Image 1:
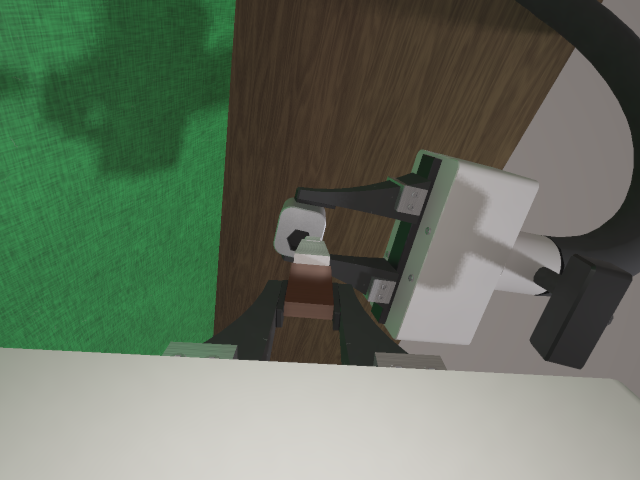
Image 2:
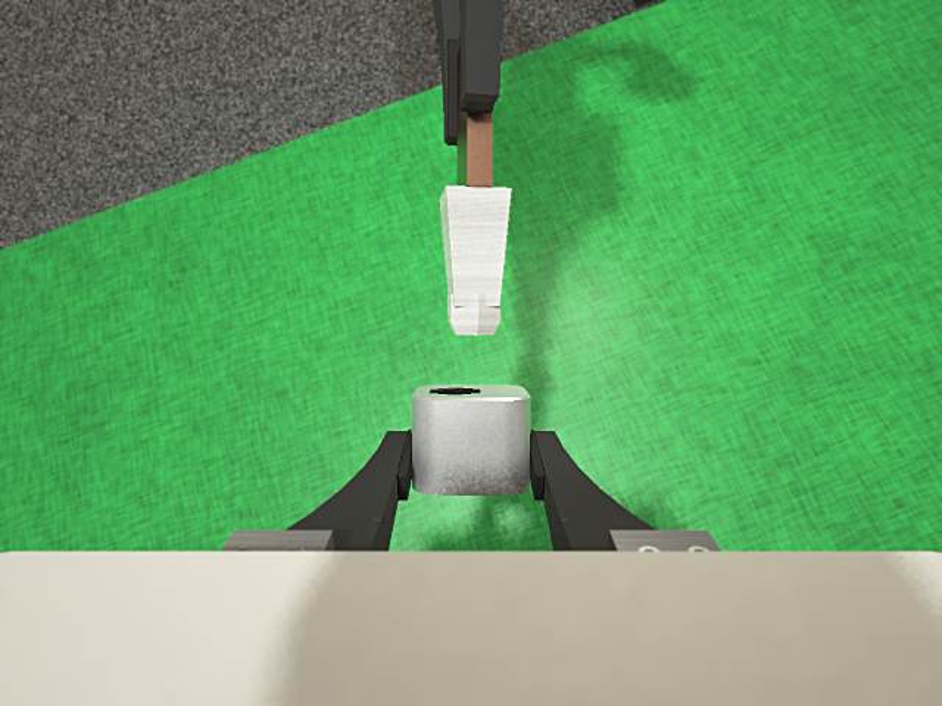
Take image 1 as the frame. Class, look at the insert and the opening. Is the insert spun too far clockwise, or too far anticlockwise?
anticlockwise
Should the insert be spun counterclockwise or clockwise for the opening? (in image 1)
Clockwise
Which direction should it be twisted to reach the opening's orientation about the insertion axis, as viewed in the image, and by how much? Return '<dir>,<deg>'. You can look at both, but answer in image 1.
clockwise,9
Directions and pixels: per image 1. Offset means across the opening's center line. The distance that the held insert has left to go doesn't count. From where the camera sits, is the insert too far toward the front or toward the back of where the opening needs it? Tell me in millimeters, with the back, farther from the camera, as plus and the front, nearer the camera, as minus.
-4 mm
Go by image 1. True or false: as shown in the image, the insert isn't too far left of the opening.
True
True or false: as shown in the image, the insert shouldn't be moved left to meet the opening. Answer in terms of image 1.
False
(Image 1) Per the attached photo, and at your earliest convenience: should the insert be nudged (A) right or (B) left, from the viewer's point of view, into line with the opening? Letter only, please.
B
